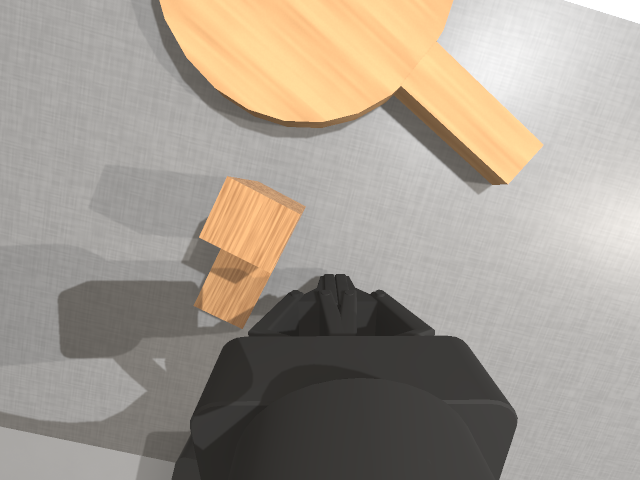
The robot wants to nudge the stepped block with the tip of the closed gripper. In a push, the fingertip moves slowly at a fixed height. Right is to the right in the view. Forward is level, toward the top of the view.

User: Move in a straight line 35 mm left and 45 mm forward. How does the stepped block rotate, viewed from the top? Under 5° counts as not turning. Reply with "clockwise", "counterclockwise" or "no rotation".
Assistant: counterclockwise

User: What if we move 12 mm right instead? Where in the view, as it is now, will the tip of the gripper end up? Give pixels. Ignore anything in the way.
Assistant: [355, 292]

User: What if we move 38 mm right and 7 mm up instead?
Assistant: [402, 296]

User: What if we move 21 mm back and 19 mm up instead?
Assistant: [336, 342]
